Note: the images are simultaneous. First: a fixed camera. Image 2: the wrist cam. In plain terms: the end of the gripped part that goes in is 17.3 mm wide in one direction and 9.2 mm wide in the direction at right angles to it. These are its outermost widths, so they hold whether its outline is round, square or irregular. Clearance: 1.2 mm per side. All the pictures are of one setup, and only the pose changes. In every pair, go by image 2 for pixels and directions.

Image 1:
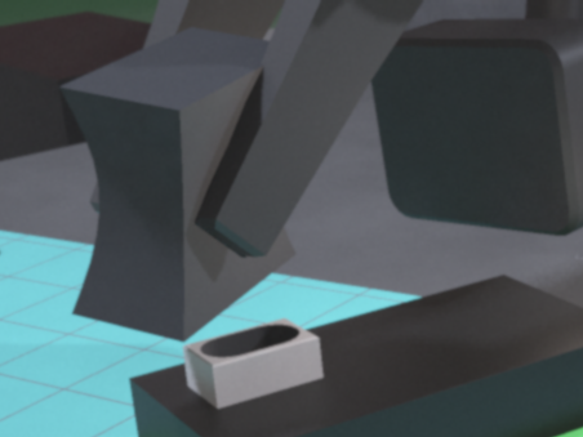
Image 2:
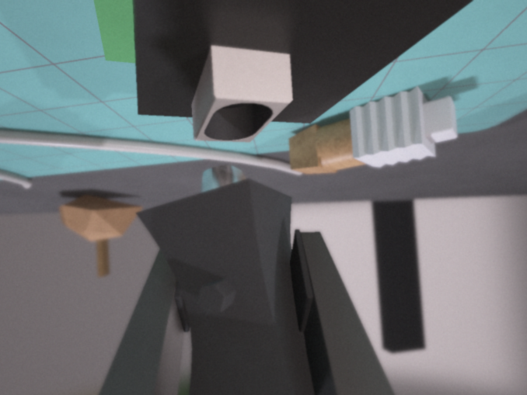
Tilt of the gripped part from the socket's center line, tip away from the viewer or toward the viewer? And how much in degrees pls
away, 1°
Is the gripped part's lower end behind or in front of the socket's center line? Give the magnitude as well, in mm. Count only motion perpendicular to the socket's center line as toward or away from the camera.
behind, 11 mm
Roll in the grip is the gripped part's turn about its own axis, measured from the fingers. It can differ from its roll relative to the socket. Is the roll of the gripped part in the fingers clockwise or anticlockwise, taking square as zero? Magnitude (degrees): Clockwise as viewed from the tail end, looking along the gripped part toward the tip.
anticlockwise, 19°
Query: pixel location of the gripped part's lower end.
(223, 172)
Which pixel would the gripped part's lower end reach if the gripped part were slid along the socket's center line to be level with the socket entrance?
(221, 142)

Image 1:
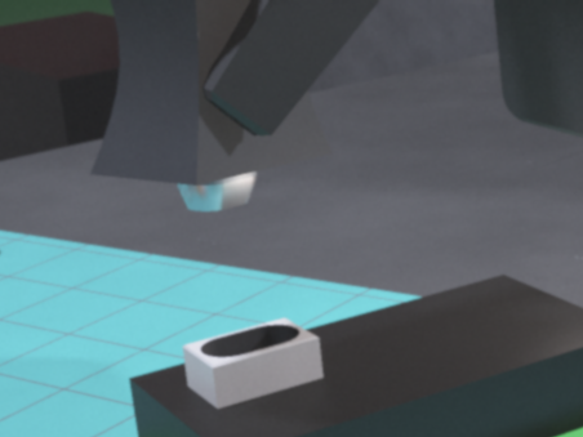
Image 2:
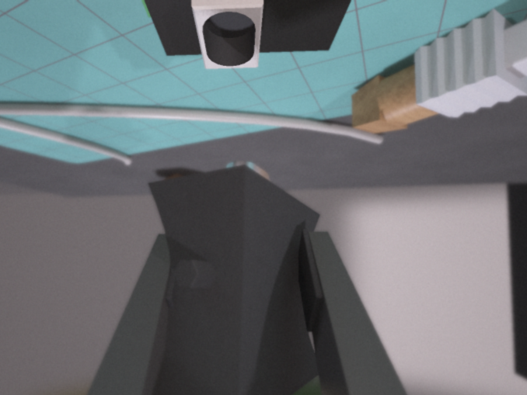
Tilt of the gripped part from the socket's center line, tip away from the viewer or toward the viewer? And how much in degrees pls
away, 7°
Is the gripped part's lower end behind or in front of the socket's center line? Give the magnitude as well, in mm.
behind, 5 mm
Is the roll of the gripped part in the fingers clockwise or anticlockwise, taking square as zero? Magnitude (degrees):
anticlockwise, 30°
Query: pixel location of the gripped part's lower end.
(248, 170)
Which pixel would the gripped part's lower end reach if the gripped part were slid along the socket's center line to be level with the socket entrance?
(246, 54)

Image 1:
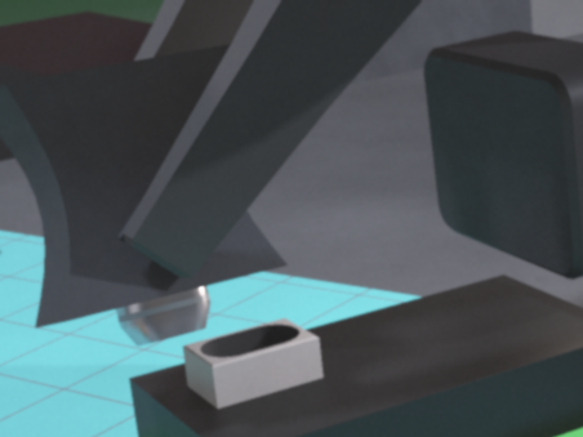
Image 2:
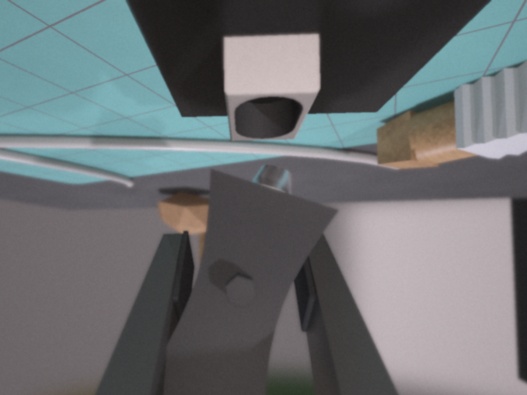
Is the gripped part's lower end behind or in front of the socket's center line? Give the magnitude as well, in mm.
behind, 17 mm
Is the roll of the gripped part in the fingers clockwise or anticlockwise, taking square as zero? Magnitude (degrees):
0°
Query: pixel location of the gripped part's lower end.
(275, 173)
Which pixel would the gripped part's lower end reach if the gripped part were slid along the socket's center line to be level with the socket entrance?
(275, 147)

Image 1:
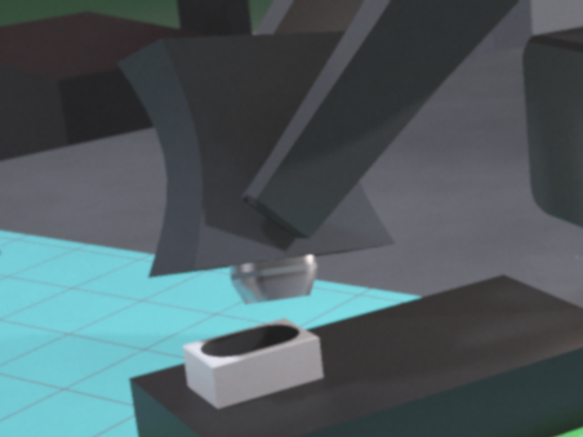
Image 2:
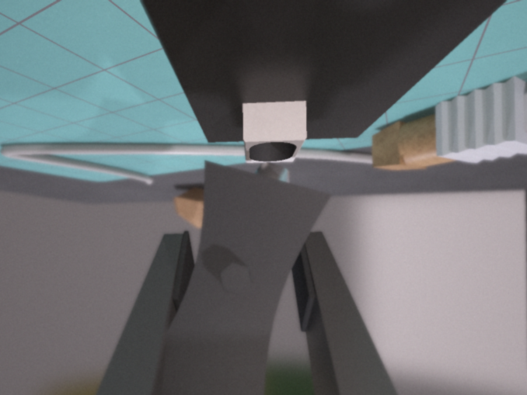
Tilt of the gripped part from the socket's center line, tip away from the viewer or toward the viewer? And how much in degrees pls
away, 8°
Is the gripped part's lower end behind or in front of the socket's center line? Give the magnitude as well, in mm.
in front, 7 mm
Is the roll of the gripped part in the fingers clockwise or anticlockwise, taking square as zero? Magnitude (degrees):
anticlockwise, 3°
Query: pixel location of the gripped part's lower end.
(274, 173)
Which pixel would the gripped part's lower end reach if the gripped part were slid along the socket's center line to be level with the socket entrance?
(273, 145)

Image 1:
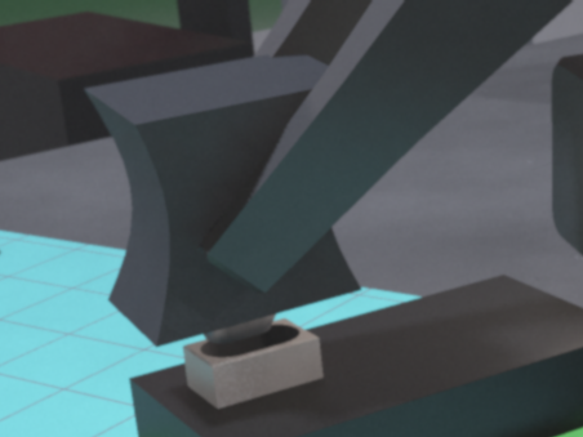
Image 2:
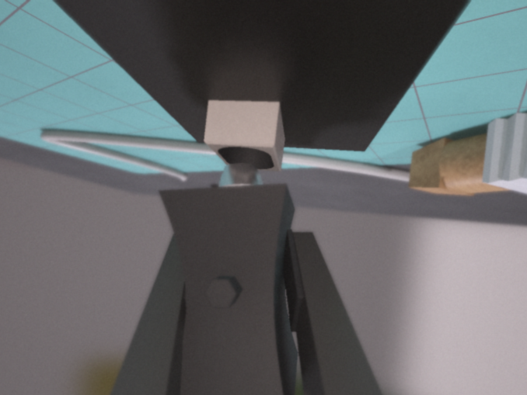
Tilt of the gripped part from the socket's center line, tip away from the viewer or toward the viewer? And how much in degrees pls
away, 1°
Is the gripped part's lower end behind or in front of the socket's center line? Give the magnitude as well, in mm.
behind, 2 mm
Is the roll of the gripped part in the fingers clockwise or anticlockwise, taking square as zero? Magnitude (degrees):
anticlockwise, 11°
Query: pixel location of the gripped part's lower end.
(242, 170)
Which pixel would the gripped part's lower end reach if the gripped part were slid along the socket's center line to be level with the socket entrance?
(243, 161)
